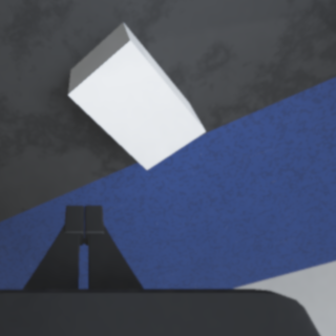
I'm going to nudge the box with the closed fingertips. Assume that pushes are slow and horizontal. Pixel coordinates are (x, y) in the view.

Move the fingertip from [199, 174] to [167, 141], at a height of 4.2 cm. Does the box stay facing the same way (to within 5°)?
Yes
